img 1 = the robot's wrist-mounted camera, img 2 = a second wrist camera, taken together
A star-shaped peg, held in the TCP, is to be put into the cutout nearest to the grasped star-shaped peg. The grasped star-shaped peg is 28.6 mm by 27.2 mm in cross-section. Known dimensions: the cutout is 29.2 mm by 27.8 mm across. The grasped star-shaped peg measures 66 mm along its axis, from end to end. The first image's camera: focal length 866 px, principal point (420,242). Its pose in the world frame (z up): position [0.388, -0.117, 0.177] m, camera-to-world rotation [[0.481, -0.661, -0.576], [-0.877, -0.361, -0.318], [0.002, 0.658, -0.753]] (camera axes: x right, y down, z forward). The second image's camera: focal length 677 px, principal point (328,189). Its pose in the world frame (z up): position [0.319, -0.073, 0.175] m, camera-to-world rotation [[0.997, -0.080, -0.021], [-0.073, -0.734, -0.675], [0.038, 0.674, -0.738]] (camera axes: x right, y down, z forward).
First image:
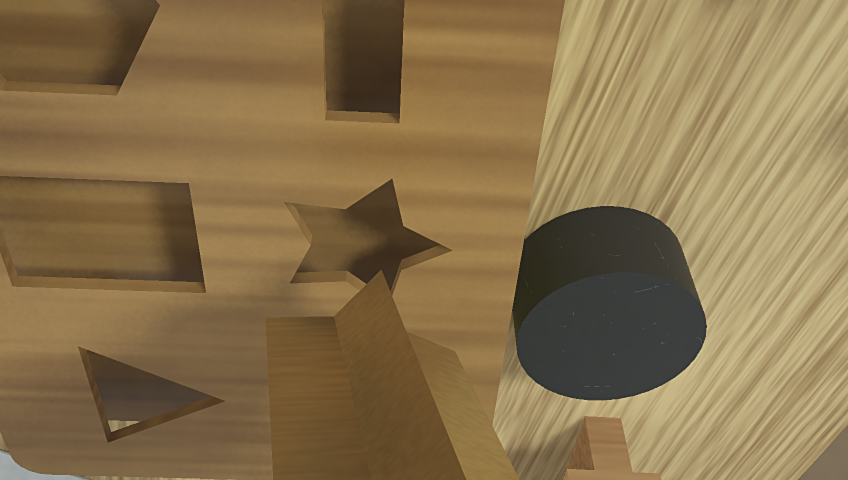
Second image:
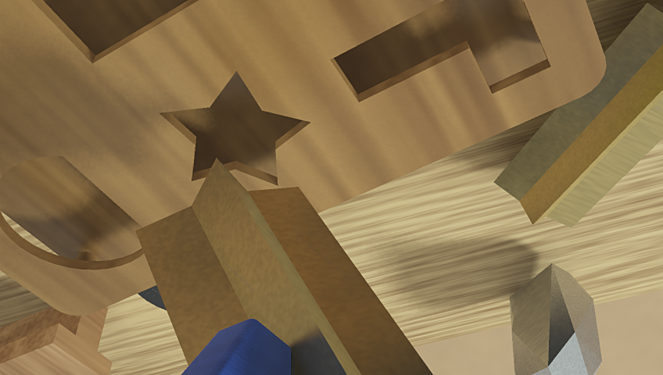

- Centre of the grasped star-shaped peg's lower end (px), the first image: (355,363)
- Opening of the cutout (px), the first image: (361,247)
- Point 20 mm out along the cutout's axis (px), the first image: (354,335)
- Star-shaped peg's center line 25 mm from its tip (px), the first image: (379,458)
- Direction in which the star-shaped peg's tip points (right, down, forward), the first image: [-0.19, -0.33, 0.93]
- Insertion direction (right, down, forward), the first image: [0.00, -0.66, 0.75]
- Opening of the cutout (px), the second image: (235,137)
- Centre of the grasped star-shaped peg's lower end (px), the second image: (222,228)
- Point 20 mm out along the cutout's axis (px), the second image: (228,206)
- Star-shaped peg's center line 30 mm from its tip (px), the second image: (292,358)
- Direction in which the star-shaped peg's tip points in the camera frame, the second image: [-0.44, -0.57, 0.69]
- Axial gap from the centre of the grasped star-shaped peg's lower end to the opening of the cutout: 24.5 mm
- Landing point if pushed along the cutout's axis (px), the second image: (231,140)
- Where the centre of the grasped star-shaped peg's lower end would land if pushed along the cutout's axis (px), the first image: (363,252)
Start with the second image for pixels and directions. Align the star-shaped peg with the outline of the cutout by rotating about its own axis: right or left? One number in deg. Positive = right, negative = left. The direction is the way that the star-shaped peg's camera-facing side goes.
2.9
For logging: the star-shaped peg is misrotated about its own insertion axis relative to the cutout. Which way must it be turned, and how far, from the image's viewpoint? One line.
clockwise 2.9 degrees
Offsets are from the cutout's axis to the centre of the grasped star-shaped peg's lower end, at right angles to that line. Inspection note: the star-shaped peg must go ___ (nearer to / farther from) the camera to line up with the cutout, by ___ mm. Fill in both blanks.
Nearer to, 0.9 mm
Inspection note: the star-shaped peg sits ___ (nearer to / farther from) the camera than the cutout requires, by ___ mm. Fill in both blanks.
Farther from, 0.9 mm
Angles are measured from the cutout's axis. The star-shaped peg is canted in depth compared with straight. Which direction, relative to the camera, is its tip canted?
Away from the camera
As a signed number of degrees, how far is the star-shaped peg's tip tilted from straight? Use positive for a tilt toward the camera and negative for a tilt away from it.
-7.1°
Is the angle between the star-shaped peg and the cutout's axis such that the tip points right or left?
Left
